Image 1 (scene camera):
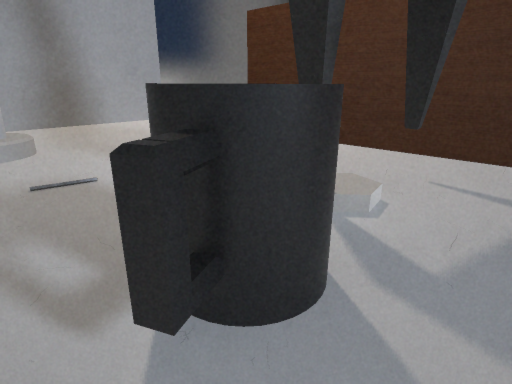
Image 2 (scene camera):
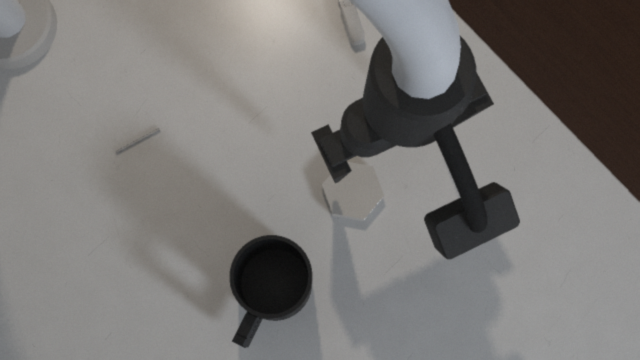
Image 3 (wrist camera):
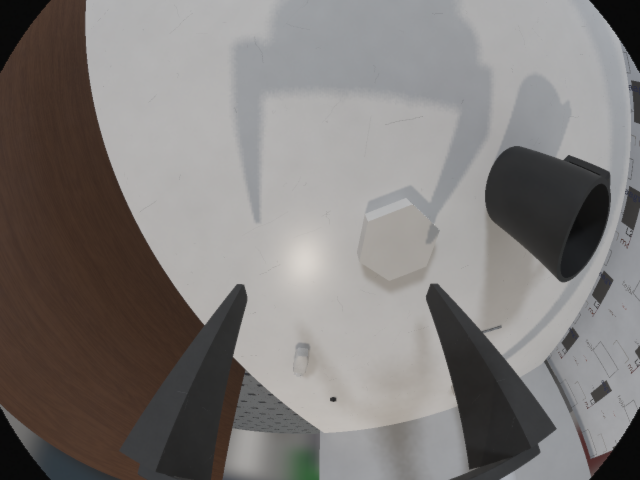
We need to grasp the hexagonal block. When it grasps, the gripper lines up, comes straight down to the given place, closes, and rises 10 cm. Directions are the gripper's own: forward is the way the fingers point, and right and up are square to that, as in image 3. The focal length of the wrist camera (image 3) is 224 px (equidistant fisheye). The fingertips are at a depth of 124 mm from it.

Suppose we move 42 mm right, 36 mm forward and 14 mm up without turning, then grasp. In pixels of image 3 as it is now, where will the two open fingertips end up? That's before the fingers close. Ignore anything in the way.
[318, 240] and [461, 241]

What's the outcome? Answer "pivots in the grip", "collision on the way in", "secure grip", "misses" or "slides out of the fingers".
secure grip

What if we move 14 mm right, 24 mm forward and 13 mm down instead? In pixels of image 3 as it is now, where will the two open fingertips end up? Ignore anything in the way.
[278, 282] and [428, 280]
